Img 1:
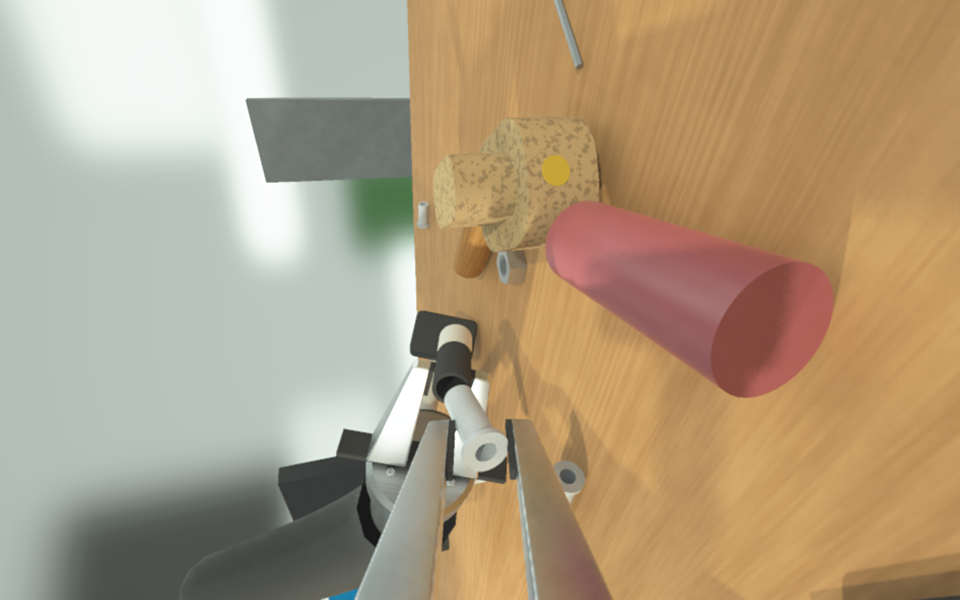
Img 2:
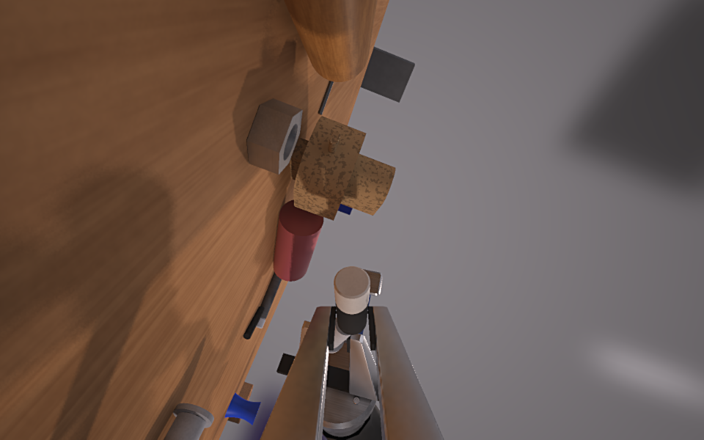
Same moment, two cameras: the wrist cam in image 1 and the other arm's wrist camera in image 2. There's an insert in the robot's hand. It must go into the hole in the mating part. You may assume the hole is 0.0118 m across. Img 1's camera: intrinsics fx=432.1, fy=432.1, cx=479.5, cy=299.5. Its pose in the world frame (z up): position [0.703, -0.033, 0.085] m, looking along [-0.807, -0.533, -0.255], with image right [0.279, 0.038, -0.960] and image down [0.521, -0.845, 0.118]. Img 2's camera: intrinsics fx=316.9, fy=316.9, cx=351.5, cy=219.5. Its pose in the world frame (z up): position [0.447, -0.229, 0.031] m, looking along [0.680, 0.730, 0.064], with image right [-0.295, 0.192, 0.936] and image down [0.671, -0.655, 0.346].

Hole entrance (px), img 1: x=451, y=389
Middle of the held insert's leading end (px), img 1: x=459, y=398
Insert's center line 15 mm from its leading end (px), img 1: x=472, y=424
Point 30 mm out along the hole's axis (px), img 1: x=446, y=447
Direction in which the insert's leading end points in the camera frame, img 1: [-0.33, -0.39, 0.86]
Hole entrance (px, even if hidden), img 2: x=351, y=320
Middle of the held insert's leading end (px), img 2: x=345, y=324
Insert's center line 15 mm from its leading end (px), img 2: x=337, y=332
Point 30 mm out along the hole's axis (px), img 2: x=351, y=341
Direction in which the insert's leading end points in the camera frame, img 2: [0.32, -0.55, -0.77]
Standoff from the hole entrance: 4 mm
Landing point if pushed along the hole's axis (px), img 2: x=345, y=320
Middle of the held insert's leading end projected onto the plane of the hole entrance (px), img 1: x=459, y=390

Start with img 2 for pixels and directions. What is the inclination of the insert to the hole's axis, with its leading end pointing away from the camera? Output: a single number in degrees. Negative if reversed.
-5

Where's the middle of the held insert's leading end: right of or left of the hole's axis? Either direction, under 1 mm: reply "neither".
Left

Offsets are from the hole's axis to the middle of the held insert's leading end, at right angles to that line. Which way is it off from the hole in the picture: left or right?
Left

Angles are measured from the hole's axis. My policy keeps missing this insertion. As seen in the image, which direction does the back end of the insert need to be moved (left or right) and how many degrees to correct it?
Right, 18 degrees

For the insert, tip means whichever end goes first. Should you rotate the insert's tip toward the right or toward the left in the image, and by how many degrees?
Toward the left, 18°

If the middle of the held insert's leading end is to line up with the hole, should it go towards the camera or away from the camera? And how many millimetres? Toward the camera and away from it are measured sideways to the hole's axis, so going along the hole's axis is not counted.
0 mm

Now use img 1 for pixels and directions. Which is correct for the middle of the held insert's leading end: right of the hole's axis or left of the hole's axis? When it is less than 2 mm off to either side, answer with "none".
Right

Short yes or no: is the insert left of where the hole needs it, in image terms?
No
